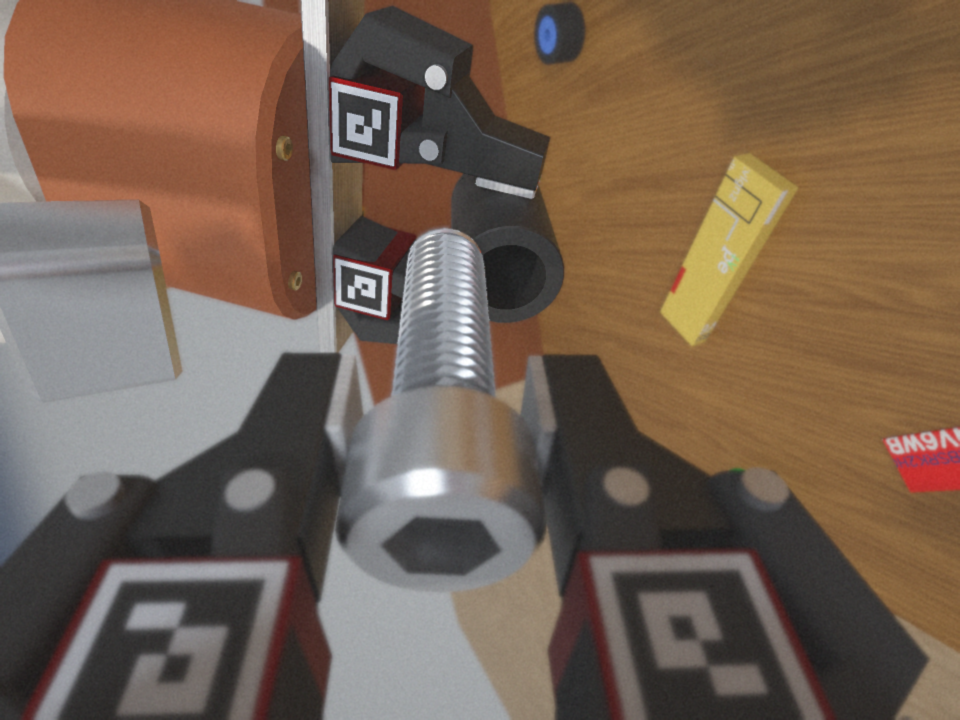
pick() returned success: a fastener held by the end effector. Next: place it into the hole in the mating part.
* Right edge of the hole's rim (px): (546, 275)
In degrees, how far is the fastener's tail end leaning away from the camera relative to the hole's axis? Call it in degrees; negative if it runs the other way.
0
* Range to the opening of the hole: 12.4 cm
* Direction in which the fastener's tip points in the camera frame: [-0.04, -0.65, 0.75]
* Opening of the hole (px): (508, 278)
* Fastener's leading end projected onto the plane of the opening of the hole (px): (445, 245)
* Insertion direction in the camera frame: [-0.04, -0.66, 0.75]
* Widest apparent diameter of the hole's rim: 76 px
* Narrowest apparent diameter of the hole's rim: 64 px
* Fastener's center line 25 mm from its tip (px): (444, 335)
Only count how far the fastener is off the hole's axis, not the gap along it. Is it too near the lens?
Yes
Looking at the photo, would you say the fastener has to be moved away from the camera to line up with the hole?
Yes
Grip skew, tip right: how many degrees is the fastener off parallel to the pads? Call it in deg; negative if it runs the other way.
0
